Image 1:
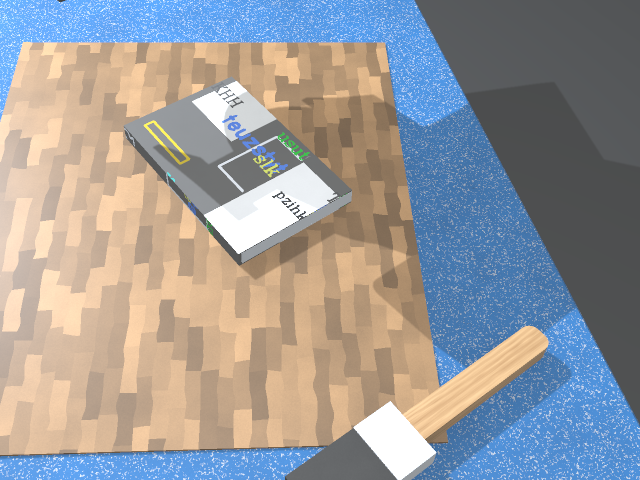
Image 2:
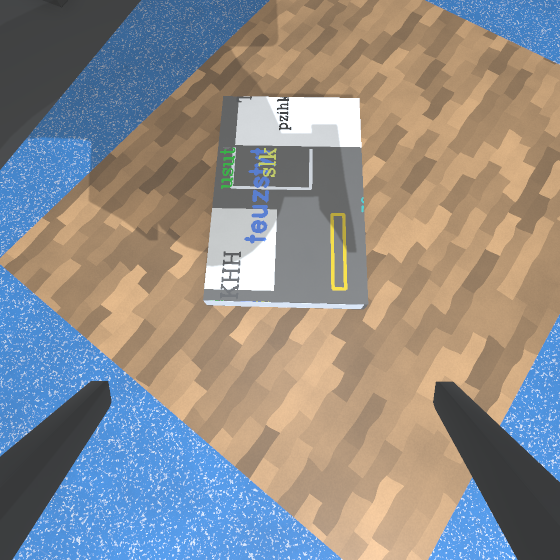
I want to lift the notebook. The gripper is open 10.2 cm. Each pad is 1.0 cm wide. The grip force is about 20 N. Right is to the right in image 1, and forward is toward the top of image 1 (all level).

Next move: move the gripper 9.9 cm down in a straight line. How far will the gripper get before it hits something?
About 8.8 cm
